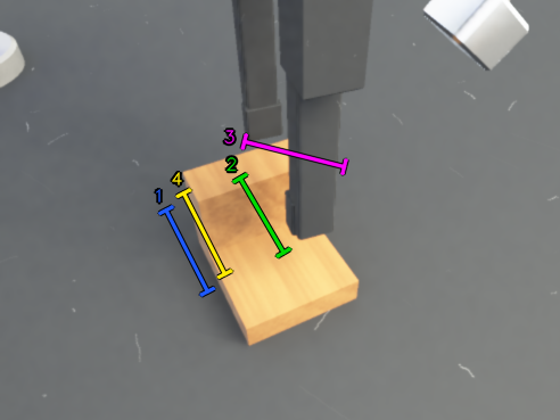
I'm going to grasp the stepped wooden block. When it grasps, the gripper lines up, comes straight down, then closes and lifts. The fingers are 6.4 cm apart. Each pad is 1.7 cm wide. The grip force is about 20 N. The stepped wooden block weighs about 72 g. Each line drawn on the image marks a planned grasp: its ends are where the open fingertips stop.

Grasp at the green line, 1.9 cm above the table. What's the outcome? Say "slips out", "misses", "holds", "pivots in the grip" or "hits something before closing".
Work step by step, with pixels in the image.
Open fingertips: [240, 178] and [283, 252]
Way in: clear.
The fingers overlap it by 3.4 cm from their tips.
Width at the pads: 2.3 cm
Once gripped, the pads press on it head-on.
Weight: about 72 g
Center of mass: [262, 231], 1.4 cm horizontally from the middle of where it's gripped
The pads can hold that.
Answer: holds
